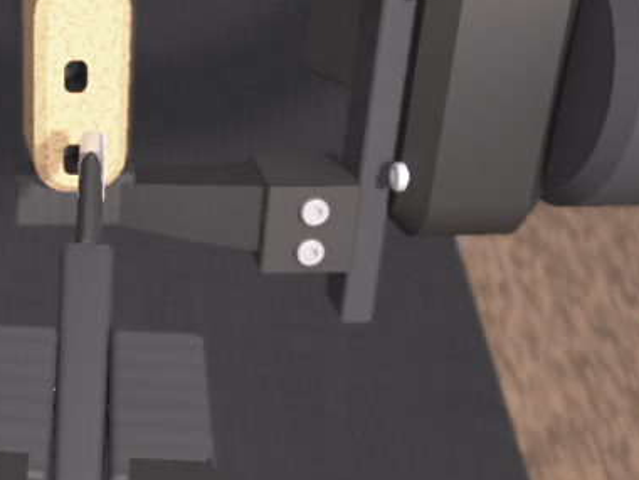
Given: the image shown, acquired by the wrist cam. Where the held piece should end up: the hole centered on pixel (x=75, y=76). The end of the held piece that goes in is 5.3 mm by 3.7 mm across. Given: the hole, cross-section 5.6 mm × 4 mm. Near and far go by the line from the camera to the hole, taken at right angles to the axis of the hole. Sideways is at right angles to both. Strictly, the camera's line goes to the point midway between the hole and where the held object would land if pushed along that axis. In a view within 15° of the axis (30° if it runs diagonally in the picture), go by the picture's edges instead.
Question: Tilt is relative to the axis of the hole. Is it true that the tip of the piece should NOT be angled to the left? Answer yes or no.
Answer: no

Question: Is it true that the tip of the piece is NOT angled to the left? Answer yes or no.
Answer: yes

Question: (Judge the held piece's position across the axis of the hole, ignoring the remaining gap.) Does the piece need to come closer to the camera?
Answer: Yes.

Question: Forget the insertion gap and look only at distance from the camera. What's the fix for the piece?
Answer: Move it toward the camera.

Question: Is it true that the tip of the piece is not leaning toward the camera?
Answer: No

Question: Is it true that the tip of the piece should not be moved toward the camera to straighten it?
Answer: Yes

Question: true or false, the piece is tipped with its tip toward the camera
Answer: true
